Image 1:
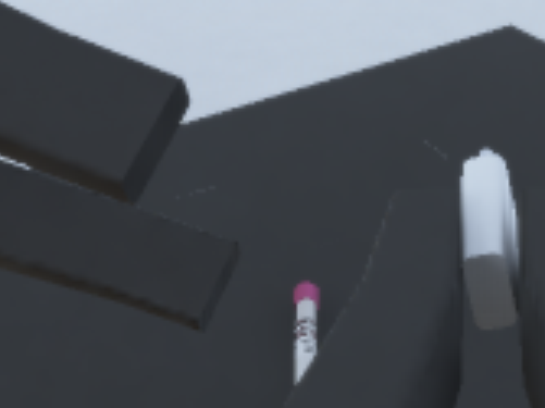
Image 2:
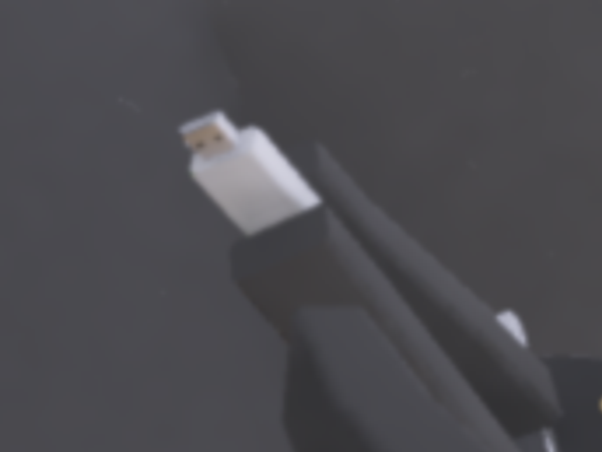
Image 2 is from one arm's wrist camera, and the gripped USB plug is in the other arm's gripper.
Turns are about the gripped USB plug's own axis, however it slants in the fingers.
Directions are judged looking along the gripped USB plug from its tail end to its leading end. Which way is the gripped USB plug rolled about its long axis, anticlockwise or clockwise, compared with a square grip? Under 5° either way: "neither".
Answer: Anticlockwise
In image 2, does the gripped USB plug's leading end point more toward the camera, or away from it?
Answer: Toward
